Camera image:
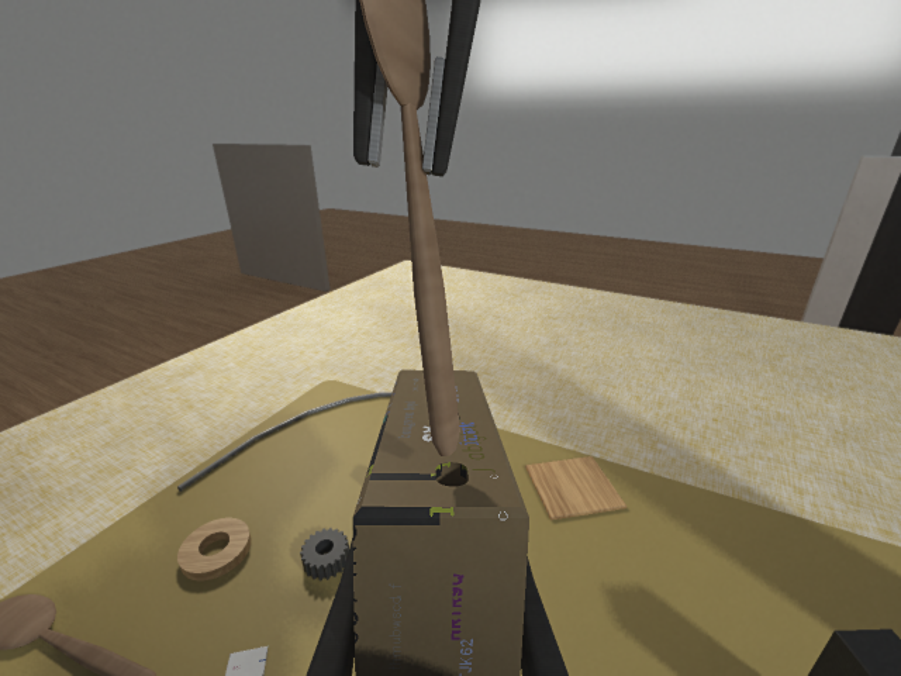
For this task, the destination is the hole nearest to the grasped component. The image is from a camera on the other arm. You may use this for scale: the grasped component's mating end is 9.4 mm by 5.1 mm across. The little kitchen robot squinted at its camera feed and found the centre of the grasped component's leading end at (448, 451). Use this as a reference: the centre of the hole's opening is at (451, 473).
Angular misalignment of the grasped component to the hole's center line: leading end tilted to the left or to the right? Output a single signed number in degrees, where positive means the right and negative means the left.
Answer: 7
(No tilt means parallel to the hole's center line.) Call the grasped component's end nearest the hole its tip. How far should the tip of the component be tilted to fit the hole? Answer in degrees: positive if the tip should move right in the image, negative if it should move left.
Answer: -7°
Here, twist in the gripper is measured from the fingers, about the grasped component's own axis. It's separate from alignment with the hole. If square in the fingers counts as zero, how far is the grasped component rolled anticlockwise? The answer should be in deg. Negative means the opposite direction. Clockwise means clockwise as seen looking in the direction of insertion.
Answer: -25
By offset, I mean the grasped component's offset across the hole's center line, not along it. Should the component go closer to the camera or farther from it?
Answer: Farther
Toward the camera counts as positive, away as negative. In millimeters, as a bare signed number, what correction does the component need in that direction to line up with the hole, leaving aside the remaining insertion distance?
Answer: -1.1
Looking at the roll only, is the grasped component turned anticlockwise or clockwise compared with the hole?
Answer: Clockwise
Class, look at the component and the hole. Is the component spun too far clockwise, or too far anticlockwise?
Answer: clockwise
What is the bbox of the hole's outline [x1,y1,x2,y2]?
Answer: [435, 462, 468, 486]
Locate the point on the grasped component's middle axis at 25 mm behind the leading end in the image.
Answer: (436, 348)
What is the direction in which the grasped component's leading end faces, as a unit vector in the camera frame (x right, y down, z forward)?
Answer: [0.11, 0.98, 0.17]
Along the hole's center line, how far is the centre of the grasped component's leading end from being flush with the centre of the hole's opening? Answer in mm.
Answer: 6.3 mm
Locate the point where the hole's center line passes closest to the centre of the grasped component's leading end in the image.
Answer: (452, 449)
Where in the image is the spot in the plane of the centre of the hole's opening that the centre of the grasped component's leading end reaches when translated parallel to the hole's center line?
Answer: (447, 475)
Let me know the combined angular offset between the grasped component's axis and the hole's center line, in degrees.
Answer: 7
